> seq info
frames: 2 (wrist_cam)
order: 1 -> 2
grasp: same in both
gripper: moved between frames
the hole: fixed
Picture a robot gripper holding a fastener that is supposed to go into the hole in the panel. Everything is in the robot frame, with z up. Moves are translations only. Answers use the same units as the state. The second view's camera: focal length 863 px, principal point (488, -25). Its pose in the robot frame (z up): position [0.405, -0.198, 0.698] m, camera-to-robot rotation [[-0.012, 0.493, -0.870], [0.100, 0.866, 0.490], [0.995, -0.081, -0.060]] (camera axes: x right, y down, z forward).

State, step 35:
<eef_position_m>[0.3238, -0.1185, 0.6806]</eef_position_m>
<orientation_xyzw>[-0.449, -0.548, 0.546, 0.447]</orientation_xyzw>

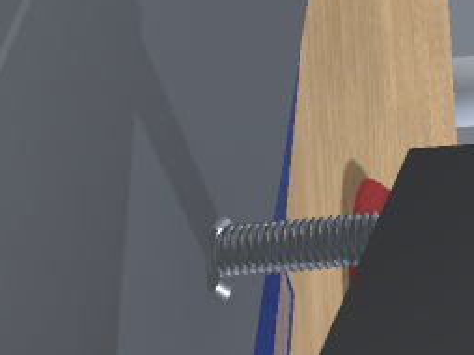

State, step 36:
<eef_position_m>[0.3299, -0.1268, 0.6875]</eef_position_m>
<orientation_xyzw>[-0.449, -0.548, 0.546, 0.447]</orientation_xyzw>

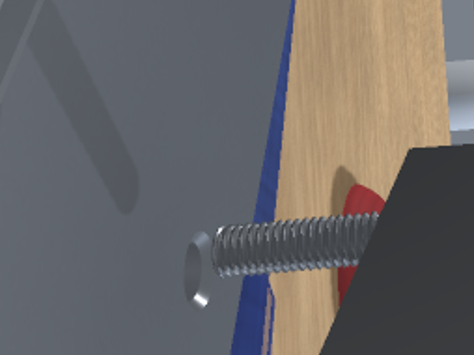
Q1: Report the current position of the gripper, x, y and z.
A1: [0.3299, -0.1268, 0.6875]

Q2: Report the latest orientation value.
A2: [-0.449, -0.548, 0.546, 0.447]
